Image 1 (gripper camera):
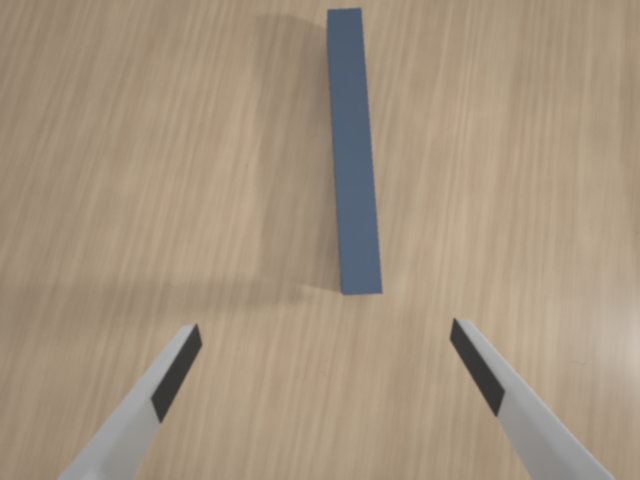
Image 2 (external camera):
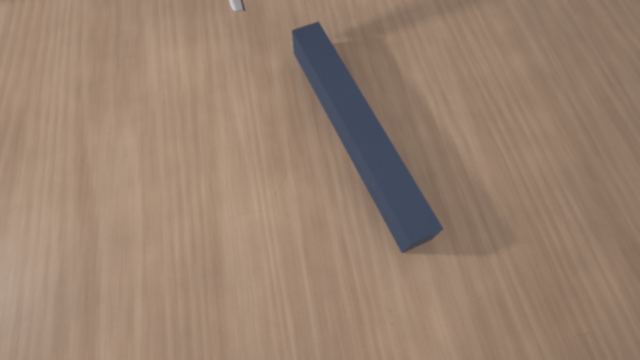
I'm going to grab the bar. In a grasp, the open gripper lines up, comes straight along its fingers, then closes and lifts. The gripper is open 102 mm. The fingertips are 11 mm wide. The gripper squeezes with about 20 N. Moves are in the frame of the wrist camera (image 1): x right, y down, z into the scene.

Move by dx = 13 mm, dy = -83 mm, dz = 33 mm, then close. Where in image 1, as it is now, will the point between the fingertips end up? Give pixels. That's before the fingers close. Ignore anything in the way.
[348, 153]

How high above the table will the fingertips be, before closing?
11 mm

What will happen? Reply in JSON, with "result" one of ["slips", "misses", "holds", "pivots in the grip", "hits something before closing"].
{"result": "holds"}
